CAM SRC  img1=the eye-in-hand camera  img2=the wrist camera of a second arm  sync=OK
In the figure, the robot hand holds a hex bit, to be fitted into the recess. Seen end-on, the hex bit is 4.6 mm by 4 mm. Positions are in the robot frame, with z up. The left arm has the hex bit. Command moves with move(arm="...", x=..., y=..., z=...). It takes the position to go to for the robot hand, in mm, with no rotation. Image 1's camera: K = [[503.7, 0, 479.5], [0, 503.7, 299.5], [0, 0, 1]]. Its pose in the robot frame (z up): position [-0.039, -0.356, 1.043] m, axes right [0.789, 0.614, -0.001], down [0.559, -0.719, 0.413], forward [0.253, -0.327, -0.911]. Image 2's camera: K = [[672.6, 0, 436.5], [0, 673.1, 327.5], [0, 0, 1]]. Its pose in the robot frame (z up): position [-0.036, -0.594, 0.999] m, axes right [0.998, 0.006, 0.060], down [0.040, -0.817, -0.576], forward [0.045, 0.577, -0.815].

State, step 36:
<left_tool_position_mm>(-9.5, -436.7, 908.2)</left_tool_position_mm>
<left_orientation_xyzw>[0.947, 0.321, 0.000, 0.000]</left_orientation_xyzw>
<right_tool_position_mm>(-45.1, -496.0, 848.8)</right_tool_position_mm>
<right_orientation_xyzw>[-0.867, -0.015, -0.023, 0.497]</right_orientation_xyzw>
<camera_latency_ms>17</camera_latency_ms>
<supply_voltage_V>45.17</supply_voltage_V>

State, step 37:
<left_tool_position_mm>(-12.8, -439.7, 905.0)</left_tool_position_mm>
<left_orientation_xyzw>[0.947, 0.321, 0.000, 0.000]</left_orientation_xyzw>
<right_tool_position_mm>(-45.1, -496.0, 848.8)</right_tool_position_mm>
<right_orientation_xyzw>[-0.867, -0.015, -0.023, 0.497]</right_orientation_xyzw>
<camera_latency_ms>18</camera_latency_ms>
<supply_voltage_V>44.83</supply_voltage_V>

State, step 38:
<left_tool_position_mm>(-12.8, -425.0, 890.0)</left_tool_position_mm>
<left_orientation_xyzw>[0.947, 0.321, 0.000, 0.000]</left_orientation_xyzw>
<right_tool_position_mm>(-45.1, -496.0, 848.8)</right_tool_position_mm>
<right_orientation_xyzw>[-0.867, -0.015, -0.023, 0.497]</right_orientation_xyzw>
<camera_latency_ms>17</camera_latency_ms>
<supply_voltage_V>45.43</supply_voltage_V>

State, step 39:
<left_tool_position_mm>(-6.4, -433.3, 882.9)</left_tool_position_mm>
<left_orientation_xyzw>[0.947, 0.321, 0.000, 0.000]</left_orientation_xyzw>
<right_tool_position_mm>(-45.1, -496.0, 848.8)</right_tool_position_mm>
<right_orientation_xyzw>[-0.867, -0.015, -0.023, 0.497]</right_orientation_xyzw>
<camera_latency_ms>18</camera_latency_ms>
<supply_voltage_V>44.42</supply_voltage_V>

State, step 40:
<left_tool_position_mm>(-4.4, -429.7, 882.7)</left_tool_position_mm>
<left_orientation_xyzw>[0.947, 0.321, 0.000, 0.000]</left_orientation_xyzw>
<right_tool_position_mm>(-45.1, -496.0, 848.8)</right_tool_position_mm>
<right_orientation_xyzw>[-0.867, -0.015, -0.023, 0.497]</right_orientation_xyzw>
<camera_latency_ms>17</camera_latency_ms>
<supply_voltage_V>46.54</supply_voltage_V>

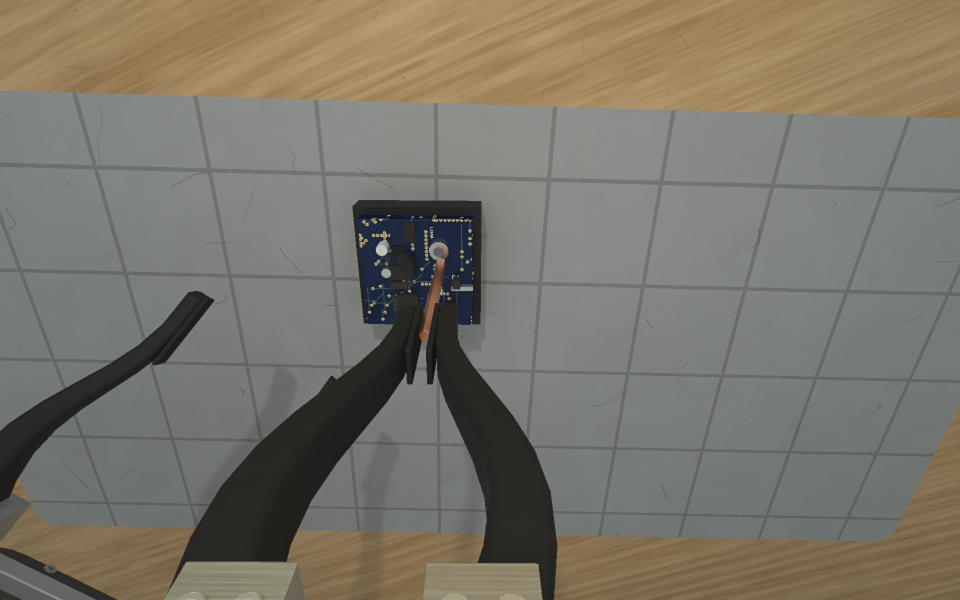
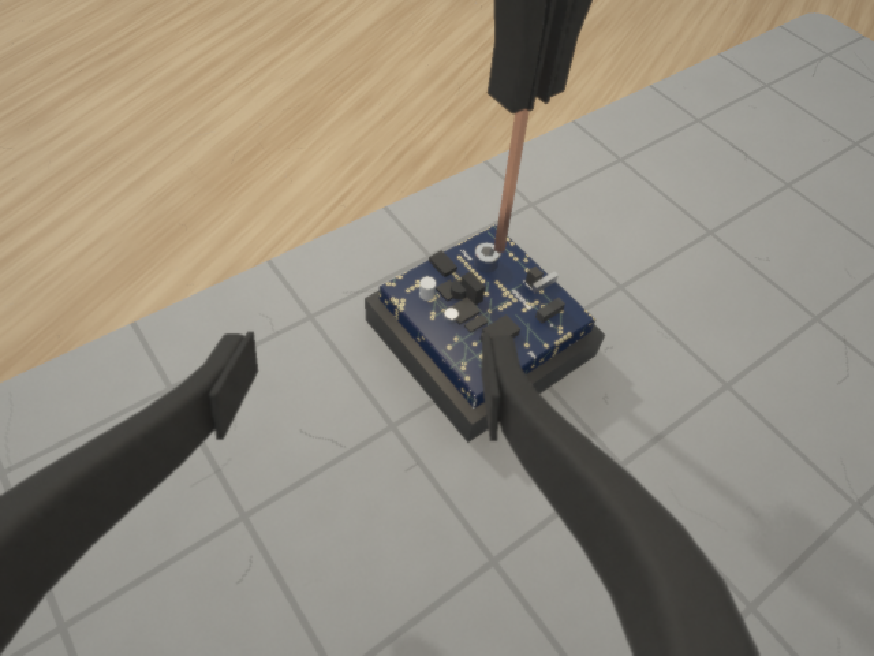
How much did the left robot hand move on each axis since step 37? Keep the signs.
(8.4, 10.0, -22.3)

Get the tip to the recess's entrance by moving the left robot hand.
move(arm="left", x=-7.9, y=-427.6, z=878.9)
